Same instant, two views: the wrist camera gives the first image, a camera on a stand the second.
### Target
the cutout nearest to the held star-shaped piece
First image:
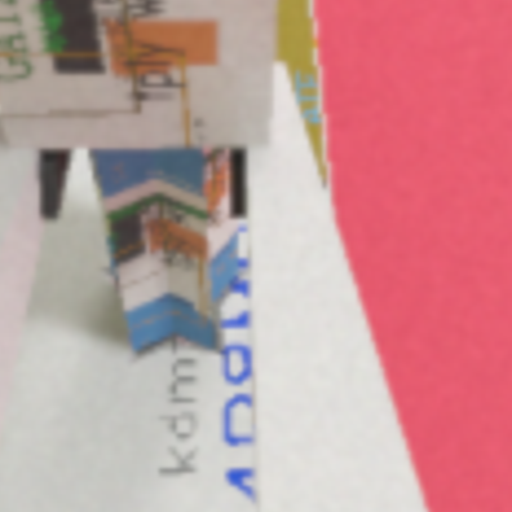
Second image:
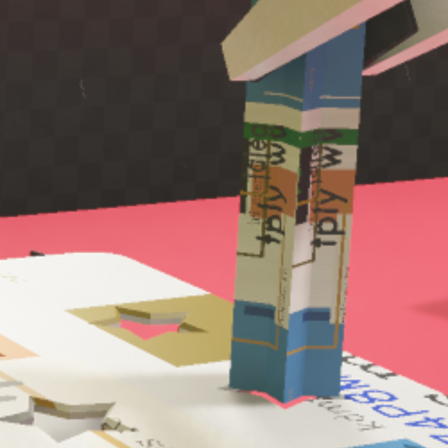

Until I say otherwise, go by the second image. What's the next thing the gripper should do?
It's lined up and straight, so slide it straight in.
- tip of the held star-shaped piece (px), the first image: [175, 294]
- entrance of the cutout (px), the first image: [176, 293]
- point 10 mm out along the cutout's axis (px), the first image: [173, 265]
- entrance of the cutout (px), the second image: [284, 387]
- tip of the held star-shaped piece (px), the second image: [284, 387]
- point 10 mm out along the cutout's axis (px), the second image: [288, 328]
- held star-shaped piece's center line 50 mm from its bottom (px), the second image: [303, 85]
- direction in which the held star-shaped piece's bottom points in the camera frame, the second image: [-0.04, 0.98, 0.18]
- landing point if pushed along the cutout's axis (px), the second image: [284, 387]
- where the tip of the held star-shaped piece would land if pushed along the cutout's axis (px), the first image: [175, 294]
